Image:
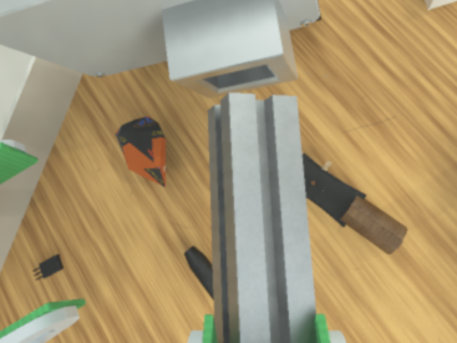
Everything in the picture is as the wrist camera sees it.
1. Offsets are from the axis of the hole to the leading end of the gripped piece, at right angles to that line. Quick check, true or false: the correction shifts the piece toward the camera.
False

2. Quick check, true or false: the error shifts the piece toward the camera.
True

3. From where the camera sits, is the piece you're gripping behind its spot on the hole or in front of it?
In front

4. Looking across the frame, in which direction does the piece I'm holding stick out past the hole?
To the right.

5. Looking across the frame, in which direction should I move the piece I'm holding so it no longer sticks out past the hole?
To the left.

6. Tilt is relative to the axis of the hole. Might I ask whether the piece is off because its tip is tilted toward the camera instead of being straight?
No

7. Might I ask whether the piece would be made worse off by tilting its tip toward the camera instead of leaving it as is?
No

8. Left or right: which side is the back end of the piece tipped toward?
Left

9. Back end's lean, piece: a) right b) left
b
